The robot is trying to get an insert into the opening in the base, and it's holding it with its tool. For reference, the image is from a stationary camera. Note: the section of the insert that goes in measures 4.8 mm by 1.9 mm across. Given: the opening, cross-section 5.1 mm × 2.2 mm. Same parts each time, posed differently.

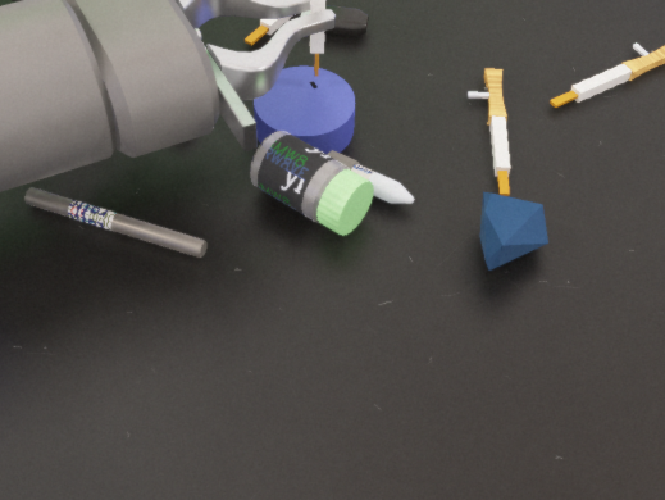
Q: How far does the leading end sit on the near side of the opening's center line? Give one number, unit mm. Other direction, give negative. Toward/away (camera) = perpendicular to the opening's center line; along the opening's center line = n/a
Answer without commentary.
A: -0.6
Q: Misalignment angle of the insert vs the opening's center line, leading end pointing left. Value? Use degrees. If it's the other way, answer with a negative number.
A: 1
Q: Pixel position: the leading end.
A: [316, 73]

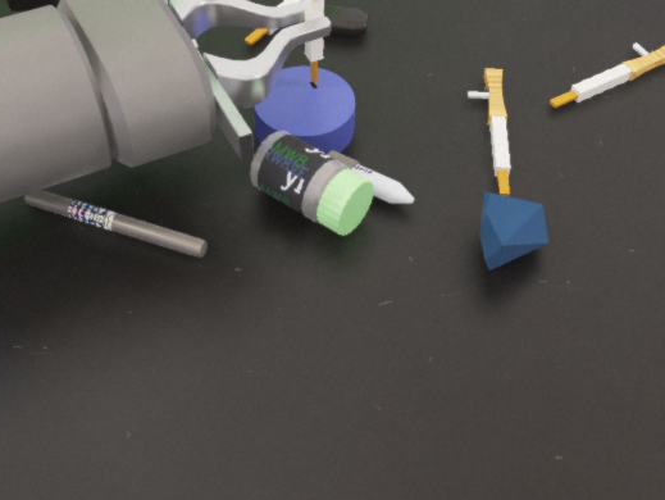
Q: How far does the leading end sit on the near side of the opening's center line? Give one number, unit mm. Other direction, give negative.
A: 0.0
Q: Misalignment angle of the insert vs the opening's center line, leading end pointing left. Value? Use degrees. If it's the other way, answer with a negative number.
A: 0
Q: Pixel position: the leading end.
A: [313, 80]

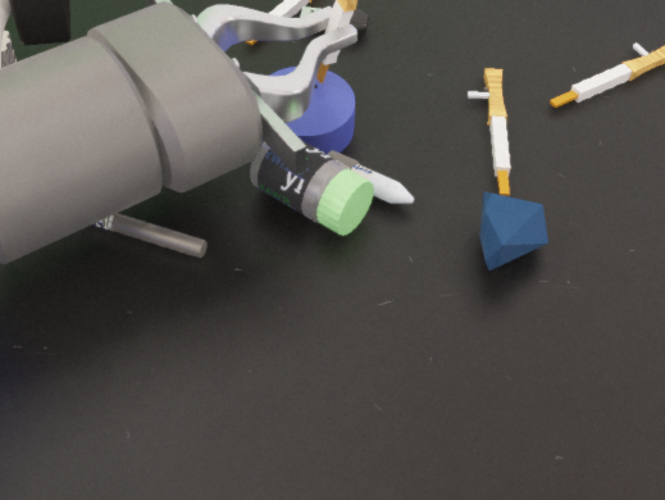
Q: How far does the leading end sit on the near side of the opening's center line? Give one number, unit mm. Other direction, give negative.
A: -1.3
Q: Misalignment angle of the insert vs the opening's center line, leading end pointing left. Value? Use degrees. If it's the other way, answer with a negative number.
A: 13
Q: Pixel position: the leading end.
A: [319, 79]

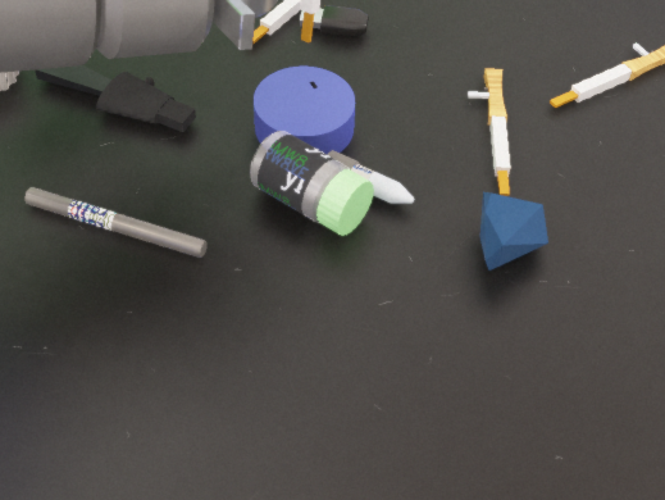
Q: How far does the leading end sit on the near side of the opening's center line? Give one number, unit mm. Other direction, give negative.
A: 0.2
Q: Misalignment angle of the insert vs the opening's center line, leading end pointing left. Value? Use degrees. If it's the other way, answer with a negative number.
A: 6
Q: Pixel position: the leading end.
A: [305, 40]

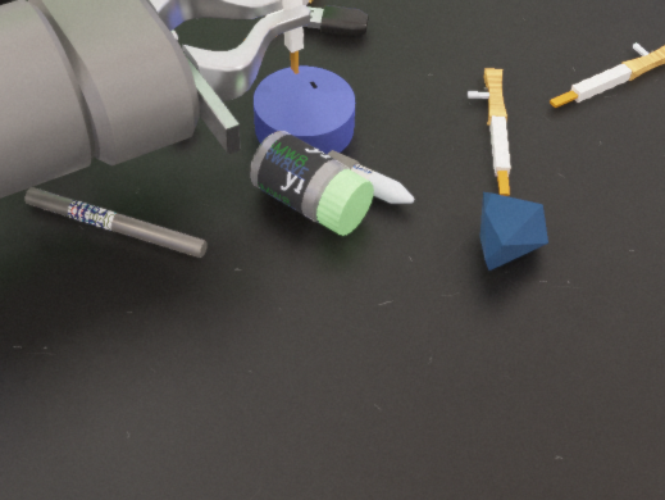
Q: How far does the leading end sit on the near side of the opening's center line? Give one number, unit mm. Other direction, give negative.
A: 4.6
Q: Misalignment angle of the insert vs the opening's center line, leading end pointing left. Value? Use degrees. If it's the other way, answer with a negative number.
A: -1
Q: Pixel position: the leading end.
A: [294, 71]

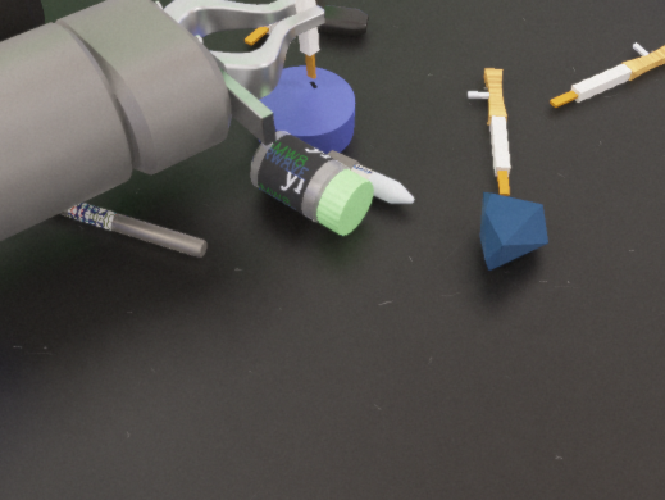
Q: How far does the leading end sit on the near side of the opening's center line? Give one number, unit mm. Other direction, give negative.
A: 0.4
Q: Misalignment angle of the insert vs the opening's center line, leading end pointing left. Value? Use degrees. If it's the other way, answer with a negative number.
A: -4
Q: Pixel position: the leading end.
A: [311, 77]

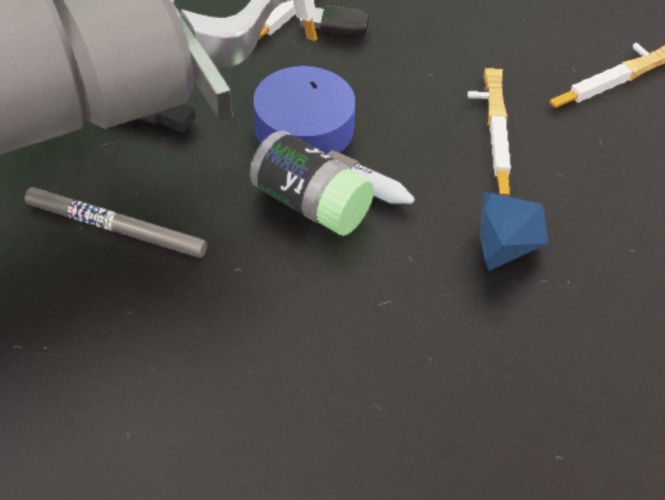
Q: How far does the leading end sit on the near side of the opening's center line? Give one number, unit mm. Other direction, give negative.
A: -2.8
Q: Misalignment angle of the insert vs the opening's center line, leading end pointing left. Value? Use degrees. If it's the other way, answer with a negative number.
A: -10
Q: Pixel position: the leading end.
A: [312, 38]

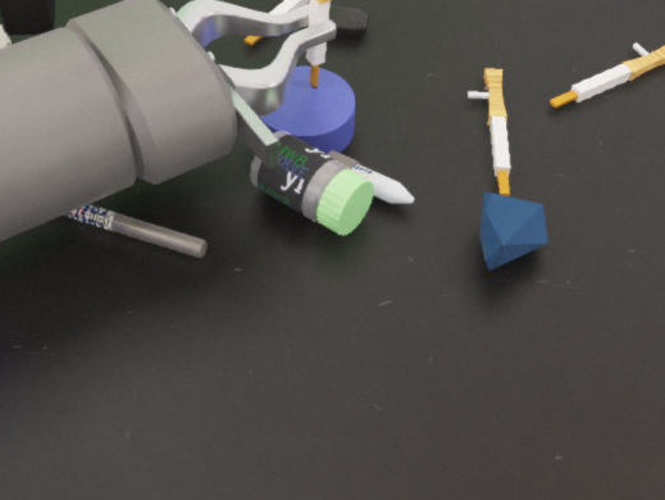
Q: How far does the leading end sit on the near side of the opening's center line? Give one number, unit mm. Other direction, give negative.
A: -0.1
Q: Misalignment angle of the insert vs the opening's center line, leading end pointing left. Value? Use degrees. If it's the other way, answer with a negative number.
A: 3
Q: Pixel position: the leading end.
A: [313, 84]
